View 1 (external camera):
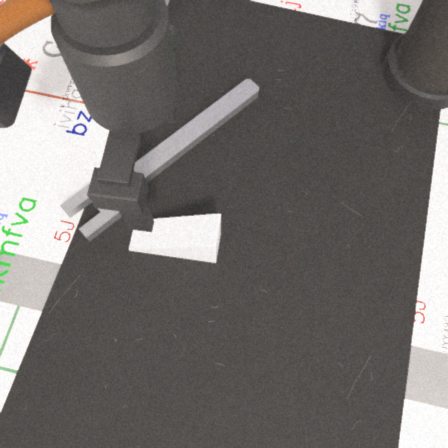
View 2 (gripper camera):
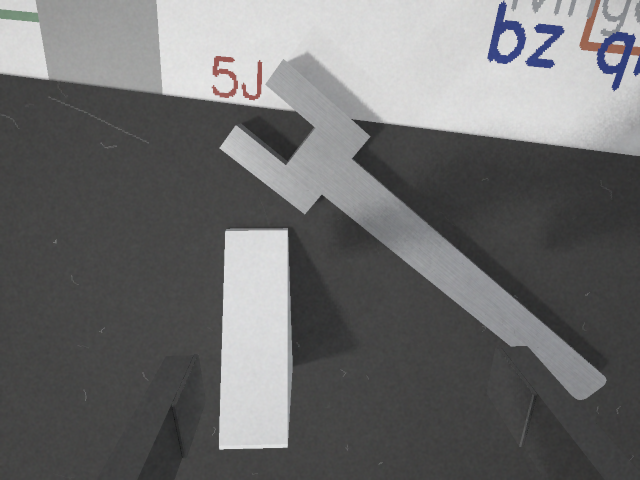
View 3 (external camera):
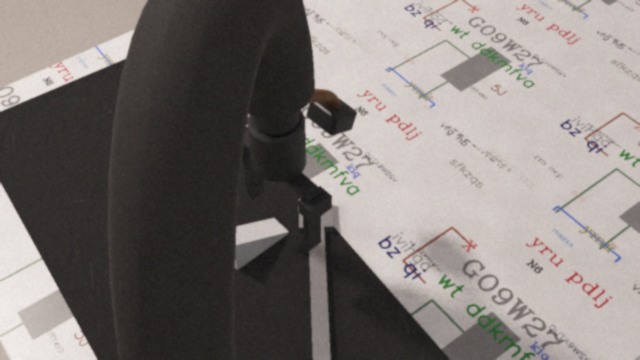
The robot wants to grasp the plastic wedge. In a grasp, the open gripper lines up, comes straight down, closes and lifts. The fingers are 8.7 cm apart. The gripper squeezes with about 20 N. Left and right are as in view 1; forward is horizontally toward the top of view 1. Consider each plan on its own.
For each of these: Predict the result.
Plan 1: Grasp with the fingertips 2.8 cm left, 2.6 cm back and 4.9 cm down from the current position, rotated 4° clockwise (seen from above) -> The fingers miss it, and close on air.
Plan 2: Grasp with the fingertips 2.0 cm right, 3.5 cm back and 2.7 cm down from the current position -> The fingers miss it, and close on air.
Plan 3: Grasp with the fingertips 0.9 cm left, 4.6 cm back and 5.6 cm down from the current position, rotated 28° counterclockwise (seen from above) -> It slips out of the fingers as they lift.
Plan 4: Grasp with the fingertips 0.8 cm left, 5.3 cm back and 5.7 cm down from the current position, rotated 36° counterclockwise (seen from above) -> It slips out of the fingers as they lift.
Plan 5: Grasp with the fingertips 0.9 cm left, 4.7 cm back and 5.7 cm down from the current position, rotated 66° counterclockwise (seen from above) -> It slips out of the fingers as they lift.
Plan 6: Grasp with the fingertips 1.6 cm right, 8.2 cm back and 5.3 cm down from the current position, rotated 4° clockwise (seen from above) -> A finger hits the plastic wedge on the way in.
